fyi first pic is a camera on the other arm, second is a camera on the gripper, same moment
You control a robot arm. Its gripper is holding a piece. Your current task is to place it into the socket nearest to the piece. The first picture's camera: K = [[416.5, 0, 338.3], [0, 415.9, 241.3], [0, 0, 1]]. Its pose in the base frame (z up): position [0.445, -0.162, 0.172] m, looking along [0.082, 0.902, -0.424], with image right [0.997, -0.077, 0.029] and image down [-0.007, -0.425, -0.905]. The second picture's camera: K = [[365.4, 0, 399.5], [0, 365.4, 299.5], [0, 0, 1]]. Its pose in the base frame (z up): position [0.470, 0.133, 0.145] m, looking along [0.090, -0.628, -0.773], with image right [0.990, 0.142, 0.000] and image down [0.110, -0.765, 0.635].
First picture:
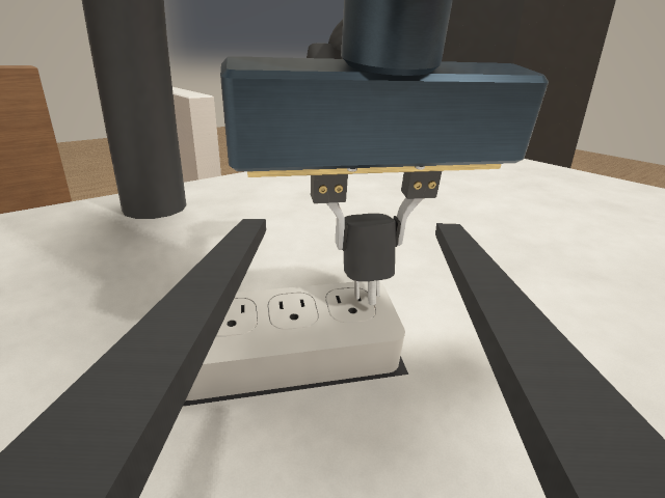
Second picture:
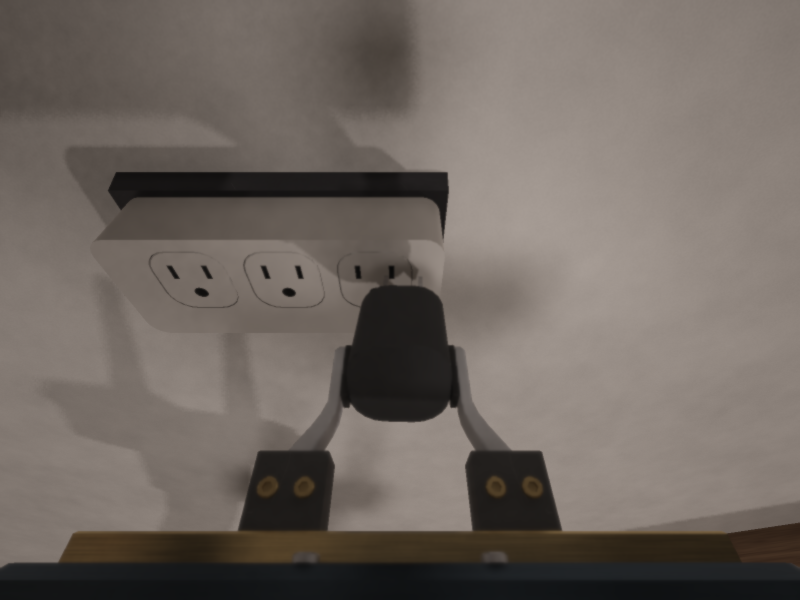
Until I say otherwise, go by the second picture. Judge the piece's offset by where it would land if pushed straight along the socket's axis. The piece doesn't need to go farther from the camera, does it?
No, it doesn't.
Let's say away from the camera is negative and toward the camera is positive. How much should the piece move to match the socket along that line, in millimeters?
+2.2 mm
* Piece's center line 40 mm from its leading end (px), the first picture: (368, 235)
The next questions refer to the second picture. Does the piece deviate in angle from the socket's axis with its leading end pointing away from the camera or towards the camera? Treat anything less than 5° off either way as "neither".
Away
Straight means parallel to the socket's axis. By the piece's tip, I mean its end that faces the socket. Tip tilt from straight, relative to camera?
16.8° away from the camera.
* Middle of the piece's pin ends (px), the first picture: (369, 299)
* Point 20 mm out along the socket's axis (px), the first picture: (353, 278)
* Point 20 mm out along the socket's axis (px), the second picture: (372, 322)
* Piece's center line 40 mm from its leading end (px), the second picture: (400, 363)
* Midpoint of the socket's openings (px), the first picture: (350, 304)
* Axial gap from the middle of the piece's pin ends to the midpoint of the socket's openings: 4.3 mm
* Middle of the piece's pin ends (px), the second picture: (403, 294)
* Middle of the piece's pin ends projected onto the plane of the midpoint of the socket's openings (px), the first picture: (368, 305)
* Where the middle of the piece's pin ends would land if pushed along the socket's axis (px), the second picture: (403, 286)
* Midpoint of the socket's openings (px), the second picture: (375, 281)
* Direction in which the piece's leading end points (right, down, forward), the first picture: [0.03, 0.96, 0.29]
